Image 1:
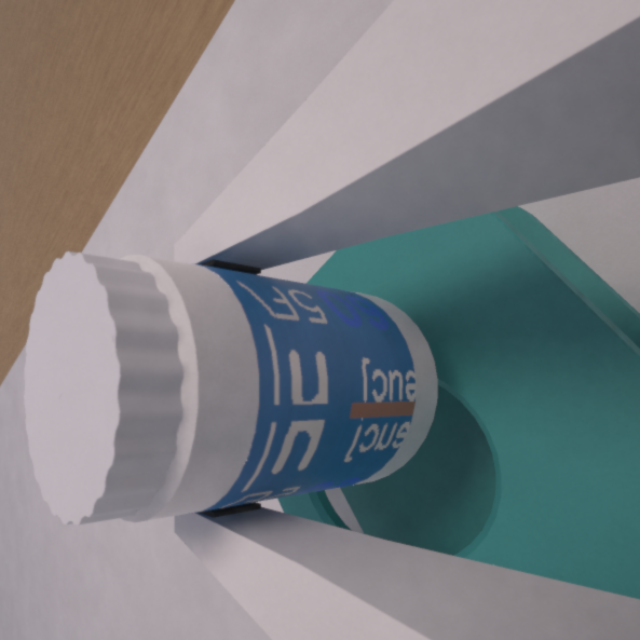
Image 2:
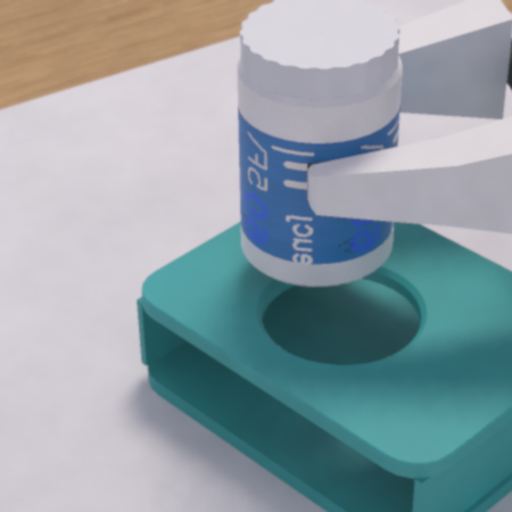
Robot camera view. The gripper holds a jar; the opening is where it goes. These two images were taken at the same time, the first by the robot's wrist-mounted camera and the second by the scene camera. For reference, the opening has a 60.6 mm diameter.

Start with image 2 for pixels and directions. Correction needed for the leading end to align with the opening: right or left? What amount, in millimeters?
10 mm right
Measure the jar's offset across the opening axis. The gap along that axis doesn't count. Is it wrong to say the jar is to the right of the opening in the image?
Yes
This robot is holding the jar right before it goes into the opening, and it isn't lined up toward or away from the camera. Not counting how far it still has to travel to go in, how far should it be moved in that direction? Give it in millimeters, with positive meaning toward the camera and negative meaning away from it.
+23 mm
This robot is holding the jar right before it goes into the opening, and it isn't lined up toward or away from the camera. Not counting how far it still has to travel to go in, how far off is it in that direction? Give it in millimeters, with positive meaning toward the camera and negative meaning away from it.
-23 mm
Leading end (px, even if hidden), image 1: [341, 388]
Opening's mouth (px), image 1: [381, 465]
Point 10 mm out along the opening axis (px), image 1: [362, 468]
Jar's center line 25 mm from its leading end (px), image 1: [285, 388]
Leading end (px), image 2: [316, 244]
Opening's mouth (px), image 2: [341, 310]
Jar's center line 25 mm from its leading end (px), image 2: [317, 190]
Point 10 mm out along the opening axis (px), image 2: [341, 289]
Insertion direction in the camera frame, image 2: [0.04, 0.77, 0.63]
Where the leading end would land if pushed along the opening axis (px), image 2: [316, 273]
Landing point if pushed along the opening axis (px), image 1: [369, 388]
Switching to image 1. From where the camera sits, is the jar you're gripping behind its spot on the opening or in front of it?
Behind
